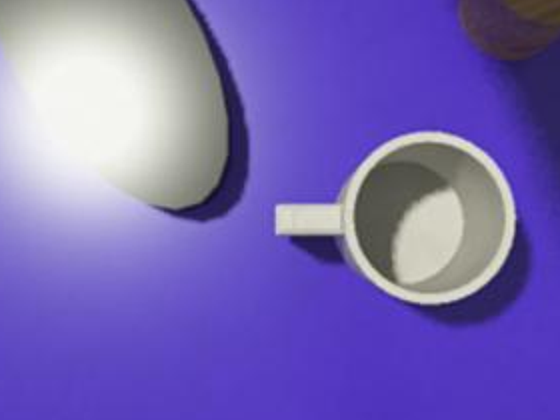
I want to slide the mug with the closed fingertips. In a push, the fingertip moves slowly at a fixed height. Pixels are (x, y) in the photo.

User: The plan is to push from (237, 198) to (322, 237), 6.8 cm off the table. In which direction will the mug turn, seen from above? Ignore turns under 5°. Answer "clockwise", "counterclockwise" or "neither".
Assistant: counterclockwise
